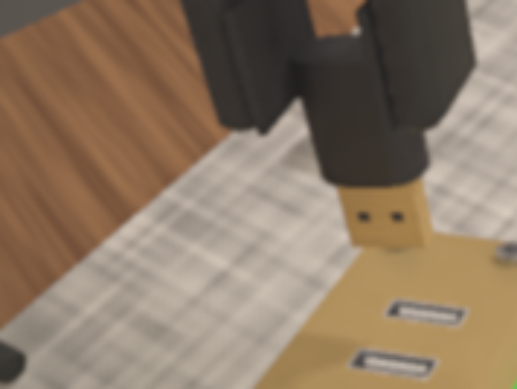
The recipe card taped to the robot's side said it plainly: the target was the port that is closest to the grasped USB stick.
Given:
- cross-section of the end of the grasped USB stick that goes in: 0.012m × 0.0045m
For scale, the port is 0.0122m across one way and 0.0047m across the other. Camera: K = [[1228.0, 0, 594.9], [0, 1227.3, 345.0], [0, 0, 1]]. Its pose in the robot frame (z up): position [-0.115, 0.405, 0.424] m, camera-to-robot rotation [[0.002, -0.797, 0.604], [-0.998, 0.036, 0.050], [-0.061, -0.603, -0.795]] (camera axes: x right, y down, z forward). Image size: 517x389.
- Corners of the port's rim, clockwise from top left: (395, 300), (466, 310), (457, 325), (384, 315)
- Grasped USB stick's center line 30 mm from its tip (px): (349, 56)
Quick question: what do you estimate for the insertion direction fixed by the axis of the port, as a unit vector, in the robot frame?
[-0.32, 0.07, -0.95]
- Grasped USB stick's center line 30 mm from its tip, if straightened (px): (375, 51)
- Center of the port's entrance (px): (426, 312)
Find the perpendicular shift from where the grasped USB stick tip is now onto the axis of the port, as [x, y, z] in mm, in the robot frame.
[3.2, -3.5, -1.3]
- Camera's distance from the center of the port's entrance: 20.0 cm
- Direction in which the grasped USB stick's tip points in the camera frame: [0.10, 0.79, 0.60]
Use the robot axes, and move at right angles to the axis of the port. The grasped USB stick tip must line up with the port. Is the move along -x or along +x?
+x
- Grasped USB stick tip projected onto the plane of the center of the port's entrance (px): (400, 324)
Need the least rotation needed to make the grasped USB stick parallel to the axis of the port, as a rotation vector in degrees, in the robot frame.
[6, 3, -2]
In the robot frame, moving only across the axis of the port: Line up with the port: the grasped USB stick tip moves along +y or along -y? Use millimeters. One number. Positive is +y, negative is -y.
-3.5
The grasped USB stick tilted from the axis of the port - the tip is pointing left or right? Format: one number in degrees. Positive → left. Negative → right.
-7
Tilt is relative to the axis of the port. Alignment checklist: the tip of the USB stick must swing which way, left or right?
left
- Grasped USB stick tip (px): (393, 241)
